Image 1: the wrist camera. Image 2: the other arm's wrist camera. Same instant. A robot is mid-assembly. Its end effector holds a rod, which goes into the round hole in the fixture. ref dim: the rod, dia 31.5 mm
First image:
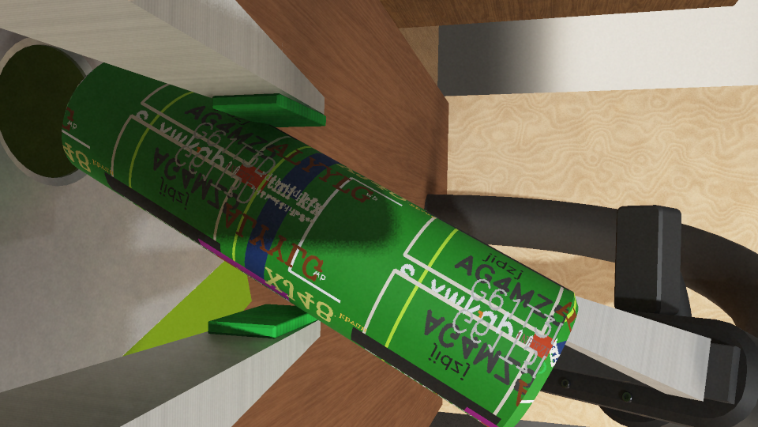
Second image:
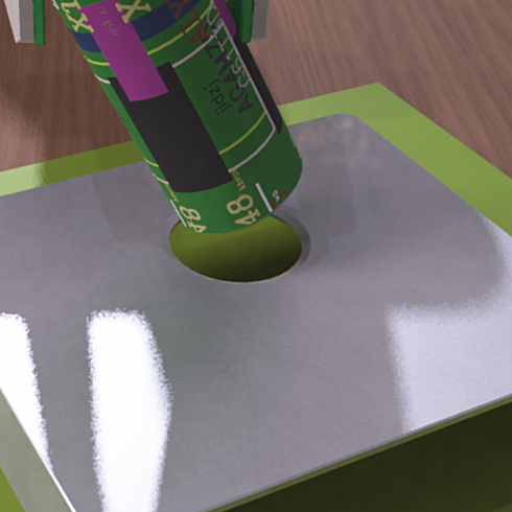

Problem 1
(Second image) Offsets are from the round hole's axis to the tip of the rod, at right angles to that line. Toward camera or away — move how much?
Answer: 1.7 mm away from the camera.
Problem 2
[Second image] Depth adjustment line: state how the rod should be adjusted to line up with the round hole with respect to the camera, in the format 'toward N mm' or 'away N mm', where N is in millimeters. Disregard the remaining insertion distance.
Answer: away 1.7 mm
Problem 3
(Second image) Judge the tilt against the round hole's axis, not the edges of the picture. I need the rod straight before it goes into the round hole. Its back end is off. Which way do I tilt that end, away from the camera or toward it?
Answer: Away from the camera.
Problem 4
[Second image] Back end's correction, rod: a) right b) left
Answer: a
